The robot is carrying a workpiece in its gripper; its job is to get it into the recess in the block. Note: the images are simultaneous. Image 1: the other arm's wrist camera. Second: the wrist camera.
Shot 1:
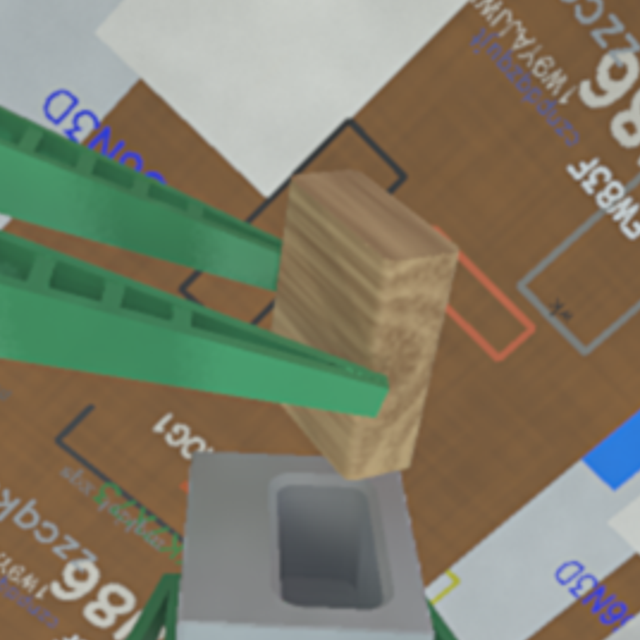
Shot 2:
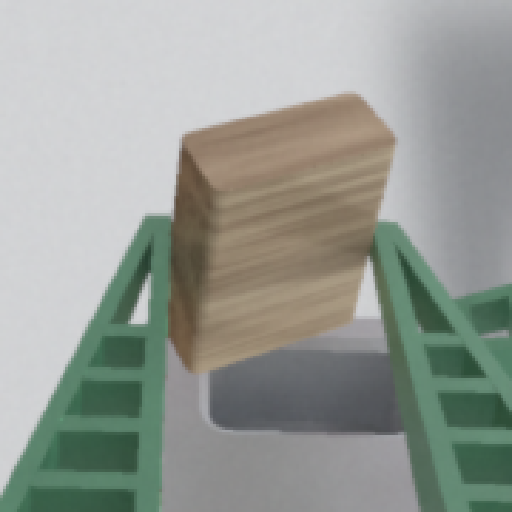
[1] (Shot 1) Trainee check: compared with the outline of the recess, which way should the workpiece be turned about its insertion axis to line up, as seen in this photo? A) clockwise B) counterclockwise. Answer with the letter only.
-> A
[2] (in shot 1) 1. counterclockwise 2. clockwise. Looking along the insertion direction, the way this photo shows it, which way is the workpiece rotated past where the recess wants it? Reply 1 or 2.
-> 1
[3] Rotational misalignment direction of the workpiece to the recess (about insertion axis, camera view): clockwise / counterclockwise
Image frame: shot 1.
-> counterclockwise
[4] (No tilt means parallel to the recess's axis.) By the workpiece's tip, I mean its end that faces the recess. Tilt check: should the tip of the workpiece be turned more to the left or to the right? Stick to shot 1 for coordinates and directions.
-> right
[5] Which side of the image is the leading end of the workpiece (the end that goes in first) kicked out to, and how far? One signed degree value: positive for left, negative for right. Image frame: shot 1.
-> 4°
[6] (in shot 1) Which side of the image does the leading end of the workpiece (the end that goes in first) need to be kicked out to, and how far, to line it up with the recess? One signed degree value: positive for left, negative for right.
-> -4°
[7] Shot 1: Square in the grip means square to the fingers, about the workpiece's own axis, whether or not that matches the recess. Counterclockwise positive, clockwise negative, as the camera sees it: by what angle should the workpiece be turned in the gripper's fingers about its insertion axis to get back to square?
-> -26°
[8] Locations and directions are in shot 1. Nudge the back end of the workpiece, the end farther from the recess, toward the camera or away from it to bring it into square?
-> Away from it
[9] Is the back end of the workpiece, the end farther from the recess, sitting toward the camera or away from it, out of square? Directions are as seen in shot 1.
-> Toward the camera
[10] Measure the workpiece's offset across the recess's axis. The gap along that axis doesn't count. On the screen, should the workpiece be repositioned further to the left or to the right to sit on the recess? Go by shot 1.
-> It should be repositioned further to the right.
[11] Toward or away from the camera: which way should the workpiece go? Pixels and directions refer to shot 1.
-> Toward the camera
